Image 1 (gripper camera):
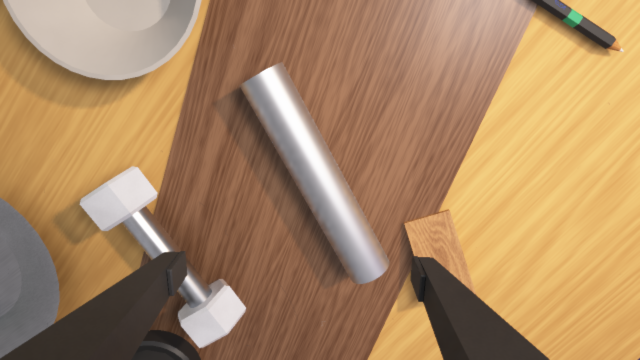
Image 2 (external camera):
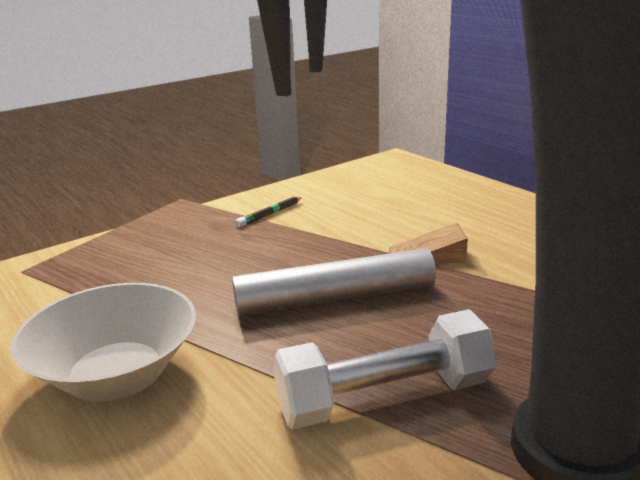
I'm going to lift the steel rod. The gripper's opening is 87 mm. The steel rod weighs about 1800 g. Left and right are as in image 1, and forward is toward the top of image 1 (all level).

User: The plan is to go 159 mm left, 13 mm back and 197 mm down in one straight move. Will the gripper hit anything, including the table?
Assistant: No
